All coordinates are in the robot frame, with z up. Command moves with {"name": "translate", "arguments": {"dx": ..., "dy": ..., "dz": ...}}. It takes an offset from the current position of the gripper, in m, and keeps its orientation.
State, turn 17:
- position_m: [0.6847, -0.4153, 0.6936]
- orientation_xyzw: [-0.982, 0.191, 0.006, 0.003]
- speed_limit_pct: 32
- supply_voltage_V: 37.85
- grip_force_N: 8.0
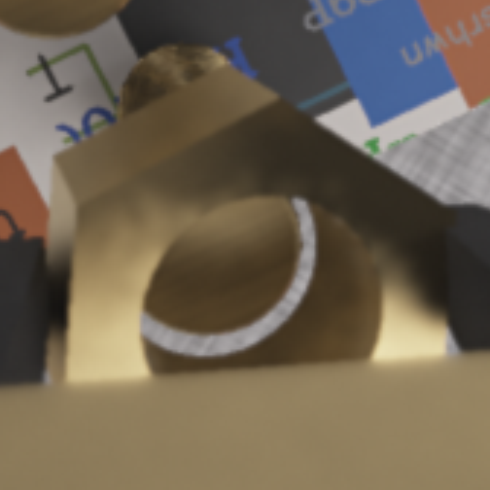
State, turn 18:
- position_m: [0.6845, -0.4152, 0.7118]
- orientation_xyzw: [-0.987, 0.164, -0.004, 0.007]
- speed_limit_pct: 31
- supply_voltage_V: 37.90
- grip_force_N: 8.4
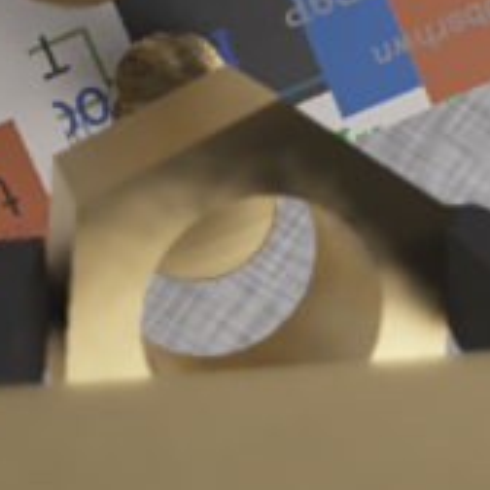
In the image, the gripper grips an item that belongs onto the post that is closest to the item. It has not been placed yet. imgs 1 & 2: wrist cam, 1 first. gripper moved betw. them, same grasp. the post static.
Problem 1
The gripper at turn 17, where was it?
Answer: [0.6847, -0.4153, 0.6936]
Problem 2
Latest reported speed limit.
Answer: 31%
